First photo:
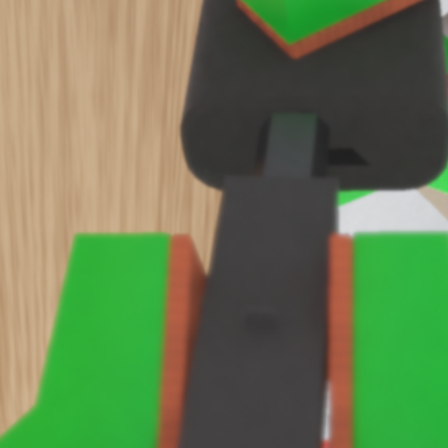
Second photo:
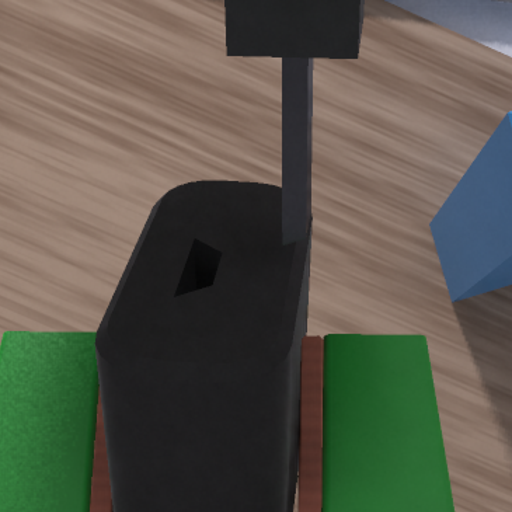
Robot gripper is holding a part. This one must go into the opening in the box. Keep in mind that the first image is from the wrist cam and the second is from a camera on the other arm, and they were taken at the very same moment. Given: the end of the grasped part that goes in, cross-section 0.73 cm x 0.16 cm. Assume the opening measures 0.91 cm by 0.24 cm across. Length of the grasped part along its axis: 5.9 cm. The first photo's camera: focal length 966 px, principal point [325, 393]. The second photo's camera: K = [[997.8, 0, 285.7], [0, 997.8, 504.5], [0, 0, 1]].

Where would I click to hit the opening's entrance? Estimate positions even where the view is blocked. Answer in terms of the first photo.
[329, 157]
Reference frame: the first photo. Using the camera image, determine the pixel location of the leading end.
[295, 119]
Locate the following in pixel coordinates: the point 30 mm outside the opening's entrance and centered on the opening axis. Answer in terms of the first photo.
[323, 371]
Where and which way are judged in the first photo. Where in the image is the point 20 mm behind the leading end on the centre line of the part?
[277, 262]
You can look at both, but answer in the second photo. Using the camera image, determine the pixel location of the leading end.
[297, 226]
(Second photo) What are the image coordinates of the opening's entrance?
[201, 267]
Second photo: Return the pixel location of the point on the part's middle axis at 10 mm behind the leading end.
[298, 83]
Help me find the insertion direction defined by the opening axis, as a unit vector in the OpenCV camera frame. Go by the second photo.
[-0.03, 0.76, 0.65]
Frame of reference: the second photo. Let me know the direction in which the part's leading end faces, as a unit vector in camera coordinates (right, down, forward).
[0.00, 0.78, 0.62]
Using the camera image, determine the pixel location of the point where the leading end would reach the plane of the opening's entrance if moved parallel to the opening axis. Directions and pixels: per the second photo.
[296, 252]
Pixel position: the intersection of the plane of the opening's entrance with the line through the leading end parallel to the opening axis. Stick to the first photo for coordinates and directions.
[295, 106]
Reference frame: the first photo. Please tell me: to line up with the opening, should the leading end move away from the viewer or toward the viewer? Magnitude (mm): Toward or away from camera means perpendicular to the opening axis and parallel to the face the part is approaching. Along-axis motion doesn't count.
Away, 6.4 mm
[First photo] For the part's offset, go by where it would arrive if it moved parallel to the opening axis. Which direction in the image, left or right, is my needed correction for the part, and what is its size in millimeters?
Right, 3.9 mm
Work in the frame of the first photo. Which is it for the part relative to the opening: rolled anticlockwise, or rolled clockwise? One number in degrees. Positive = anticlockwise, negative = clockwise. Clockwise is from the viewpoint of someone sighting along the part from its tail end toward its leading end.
-0.3
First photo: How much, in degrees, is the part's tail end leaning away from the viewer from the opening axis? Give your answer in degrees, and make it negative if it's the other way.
2.2
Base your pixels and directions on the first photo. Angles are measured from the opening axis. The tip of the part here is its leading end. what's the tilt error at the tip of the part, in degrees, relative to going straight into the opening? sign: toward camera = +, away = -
+2.2°
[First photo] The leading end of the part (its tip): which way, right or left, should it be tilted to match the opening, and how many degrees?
Left, 2.2°
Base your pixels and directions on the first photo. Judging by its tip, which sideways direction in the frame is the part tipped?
Right
